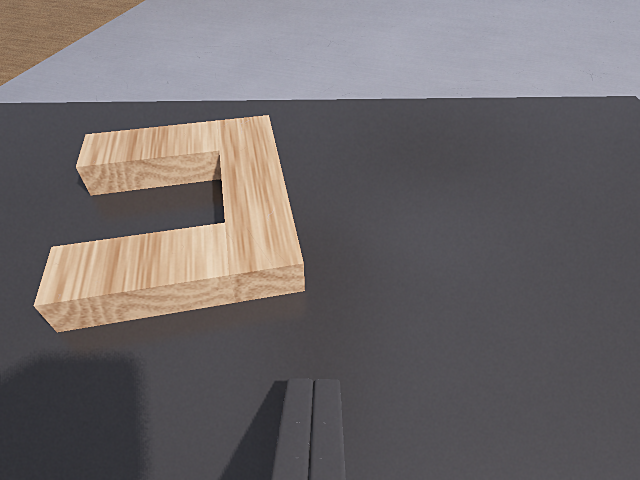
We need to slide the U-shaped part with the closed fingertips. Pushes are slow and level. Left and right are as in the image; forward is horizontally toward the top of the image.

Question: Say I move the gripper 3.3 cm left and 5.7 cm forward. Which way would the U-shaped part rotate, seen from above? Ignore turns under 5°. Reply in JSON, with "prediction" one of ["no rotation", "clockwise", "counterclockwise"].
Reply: {"prediction": "no rotation"}

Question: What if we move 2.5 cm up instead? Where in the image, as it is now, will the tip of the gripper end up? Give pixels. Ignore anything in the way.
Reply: (312, 358)
